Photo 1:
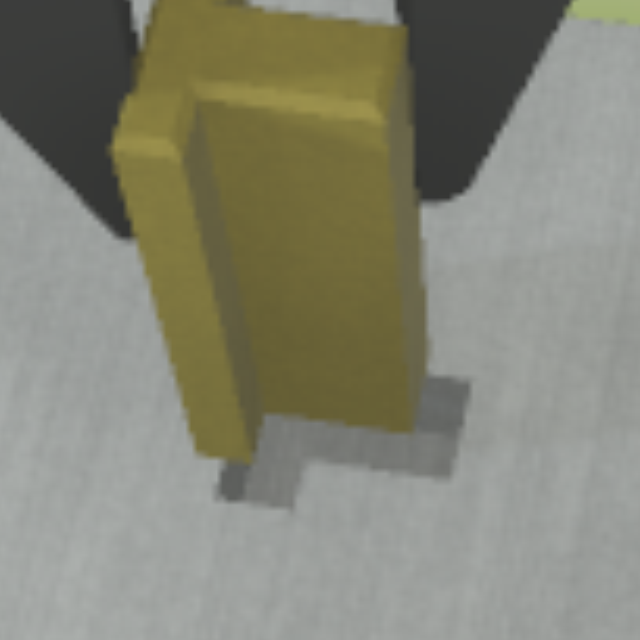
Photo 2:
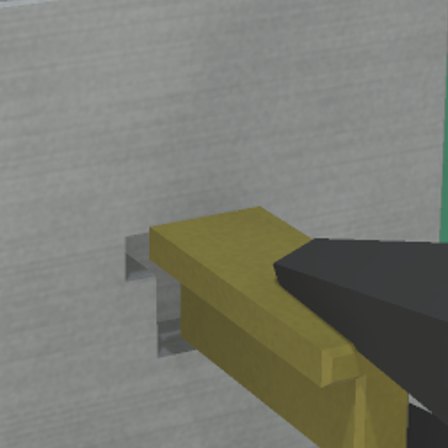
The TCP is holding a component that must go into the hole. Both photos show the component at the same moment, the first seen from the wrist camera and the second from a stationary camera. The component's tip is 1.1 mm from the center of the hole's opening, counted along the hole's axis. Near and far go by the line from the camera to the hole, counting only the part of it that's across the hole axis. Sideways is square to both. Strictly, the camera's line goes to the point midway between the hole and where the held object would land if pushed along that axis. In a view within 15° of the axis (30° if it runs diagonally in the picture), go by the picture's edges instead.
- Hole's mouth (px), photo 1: [350, 413]
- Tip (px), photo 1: [320, 384]
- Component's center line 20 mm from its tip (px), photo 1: [292, 207]
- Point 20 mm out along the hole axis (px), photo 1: [324, 241]
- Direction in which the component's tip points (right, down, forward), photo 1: [0.06, 0.38, 0.92]
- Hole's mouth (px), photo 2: [187, 288]
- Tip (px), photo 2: [202, 272]
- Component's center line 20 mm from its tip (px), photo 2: [303, 345]
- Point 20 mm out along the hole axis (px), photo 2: [286, 362]
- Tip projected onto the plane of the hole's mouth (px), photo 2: [197, 268]
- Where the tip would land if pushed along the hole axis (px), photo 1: [321, 392]

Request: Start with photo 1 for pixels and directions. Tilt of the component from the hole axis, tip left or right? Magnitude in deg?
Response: 0°

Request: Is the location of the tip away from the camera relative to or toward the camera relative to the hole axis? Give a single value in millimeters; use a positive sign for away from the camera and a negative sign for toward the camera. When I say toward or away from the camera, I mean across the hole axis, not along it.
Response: 1.8

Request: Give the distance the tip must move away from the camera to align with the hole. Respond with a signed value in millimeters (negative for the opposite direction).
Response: -1.8

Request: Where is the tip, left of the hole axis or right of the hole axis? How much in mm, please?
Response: 1.5 mm left

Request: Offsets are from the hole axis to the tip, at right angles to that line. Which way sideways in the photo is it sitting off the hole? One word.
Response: left
